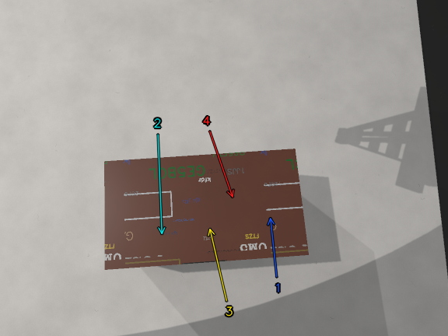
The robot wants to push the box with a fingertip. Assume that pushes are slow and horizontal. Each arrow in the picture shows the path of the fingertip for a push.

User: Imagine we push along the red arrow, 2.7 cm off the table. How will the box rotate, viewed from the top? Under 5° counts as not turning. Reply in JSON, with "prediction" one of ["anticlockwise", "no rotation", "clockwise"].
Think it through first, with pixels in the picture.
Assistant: The push goes from [209, 131] to [232, 196].
In the picture, it goes mostly down.
The center of mass is at [204, 211].
The push's line passes right of the center of mass.
Pushing down, right of the center of mass, turns it clockwise.
Answer: {"prediction": "clockwise"}
